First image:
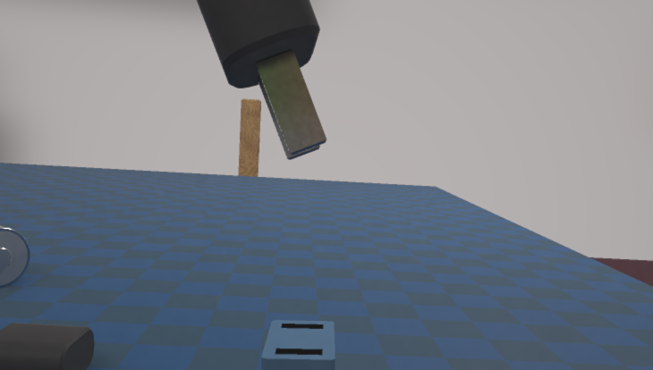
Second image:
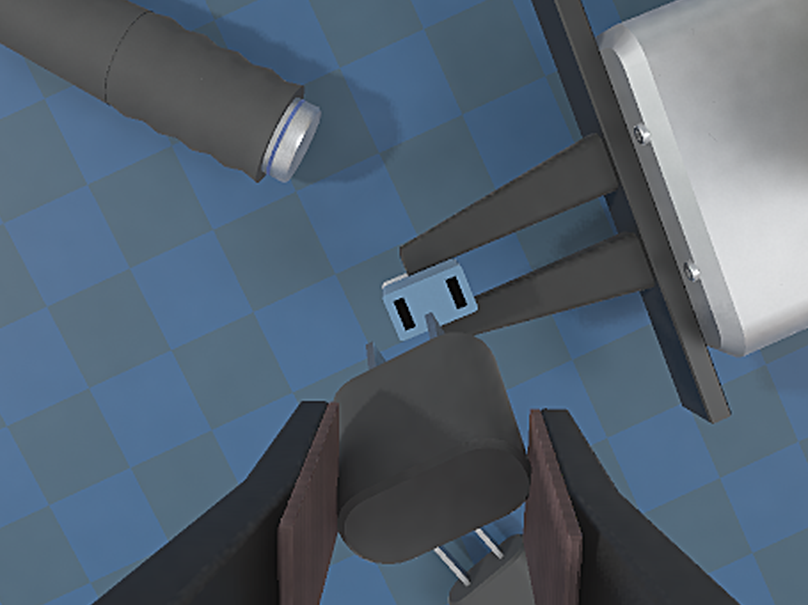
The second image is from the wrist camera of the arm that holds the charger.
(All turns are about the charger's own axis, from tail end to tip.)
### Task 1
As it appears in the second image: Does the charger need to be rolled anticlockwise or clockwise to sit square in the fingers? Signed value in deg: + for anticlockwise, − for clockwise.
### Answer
-28.3
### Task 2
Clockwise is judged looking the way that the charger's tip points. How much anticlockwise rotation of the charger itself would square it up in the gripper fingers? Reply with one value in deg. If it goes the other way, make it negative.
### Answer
-28.3
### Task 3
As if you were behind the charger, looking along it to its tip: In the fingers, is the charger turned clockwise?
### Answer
No
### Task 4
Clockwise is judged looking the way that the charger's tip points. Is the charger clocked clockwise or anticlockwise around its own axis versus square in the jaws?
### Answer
Anticlockwise
